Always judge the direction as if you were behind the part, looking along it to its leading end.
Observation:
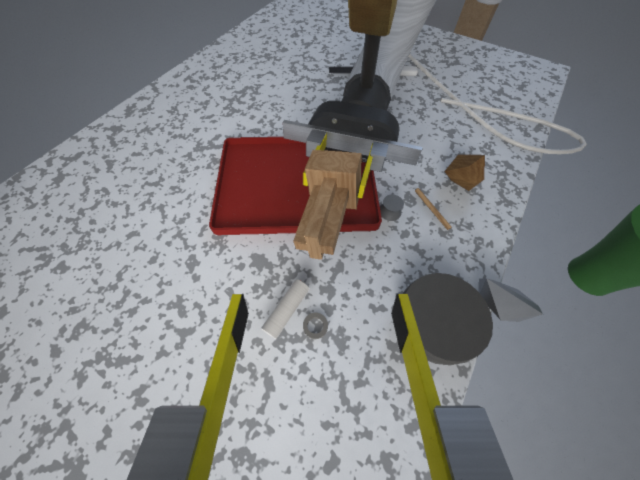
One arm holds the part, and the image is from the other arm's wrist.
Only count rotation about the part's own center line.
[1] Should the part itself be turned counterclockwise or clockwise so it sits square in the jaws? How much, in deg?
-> Counterclockwise, 8°
